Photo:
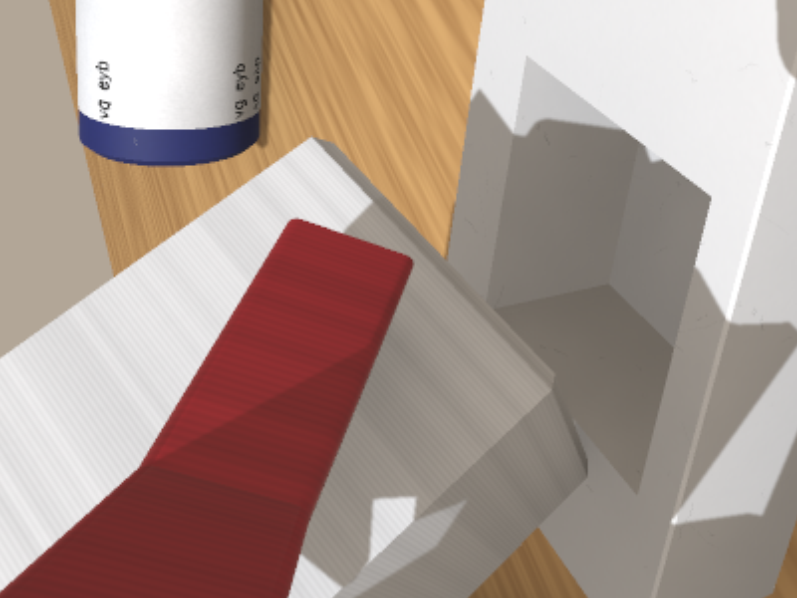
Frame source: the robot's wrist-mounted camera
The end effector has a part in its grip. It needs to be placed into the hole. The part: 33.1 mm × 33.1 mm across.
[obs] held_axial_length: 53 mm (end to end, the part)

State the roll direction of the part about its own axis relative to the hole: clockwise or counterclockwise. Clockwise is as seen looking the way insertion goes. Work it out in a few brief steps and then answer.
Across its tip, its midline runs from (378, 215) to (573, 422)
Matched to the hole, that would run from (397, 243) to (560, 399)
So it's rolled about 21° clockwise
Answer: Clockwise

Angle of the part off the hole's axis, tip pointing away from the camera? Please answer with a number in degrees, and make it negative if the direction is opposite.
-18

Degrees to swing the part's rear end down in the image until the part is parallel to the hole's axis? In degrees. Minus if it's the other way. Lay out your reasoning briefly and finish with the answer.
Tip at (470, 313)
10 mm back along its center line: (387, 384)
If it were straight, that would be at (371, 334)
The difference has a component of 53.9 px down in the image
At about 10.74 px/mm, that's 53.9 / 10.74 = 5.0 mm
Its rear end leans asin(5.0 / 10) = 30° that way, so its tip points up in the image
Answer: -30

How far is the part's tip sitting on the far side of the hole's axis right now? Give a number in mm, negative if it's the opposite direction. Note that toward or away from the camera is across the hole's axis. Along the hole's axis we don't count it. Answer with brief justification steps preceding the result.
Tip at (470, 313), hole at (578, 263)
Gap along the axis ≈ 12.1 mm
Pushed straight in, it lands at (574, 290)
Its miss has a component of 9.5 px farther from the camera
Scale that way ≈ 4.85 px/mm
Offset = 9.5 / 4.85 = 2.0 mm
Answer: 2.0

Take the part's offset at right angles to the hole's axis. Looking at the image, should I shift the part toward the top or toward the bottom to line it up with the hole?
Shift it toward the top of the image.

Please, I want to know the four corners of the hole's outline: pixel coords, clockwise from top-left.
(526, 55), (711, 197), (637, 496), (484, 310)

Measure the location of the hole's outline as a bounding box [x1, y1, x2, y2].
[484, 55, 711, 496]

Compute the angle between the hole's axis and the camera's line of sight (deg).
59 degrees

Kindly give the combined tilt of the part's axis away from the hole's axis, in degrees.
35 degrees
